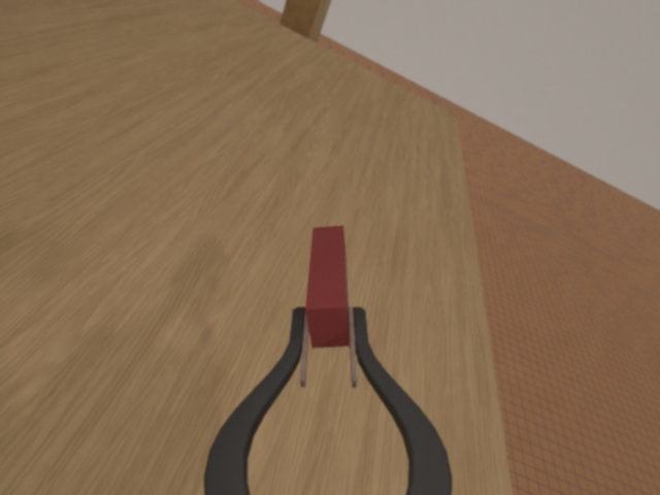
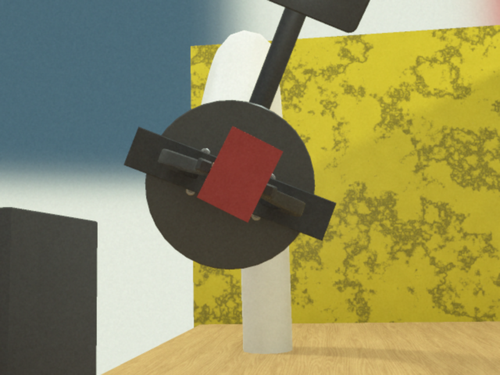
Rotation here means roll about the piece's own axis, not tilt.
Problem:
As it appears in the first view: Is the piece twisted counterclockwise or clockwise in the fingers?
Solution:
counterclockwise
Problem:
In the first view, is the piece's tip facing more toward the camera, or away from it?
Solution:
away
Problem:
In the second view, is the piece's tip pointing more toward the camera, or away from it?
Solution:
toward
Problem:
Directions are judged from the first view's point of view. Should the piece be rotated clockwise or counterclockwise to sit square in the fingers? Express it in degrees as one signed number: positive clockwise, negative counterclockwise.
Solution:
5
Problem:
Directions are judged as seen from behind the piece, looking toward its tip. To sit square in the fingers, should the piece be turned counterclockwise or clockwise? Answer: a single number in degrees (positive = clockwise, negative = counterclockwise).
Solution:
5
